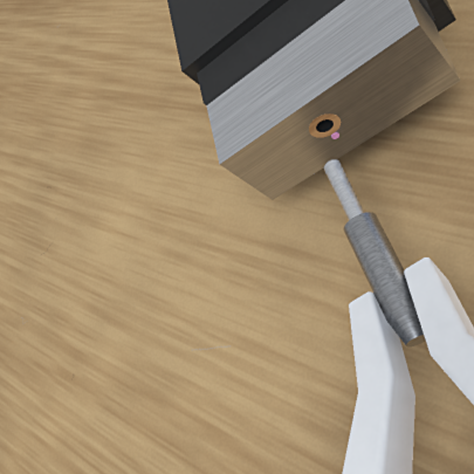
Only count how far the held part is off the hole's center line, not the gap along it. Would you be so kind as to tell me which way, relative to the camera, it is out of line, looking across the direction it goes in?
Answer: Toward the camera

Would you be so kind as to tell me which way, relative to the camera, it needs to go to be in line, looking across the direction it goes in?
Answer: Away from the camera

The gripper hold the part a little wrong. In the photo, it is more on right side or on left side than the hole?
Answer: Left side

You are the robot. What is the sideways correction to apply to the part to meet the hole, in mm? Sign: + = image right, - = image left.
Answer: +1 mm

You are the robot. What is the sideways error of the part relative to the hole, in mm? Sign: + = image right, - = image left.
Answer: -1 mm

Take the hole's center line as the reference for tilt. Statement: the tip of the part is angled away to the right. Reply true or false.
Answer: false

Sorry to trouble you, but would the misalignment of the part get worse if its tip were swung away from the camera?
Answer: No

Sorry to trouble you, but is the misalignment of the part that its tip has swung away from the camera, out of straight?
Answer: No

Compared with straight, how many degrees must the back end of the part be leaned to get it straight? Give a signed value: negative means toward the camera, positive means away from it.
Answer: -4°
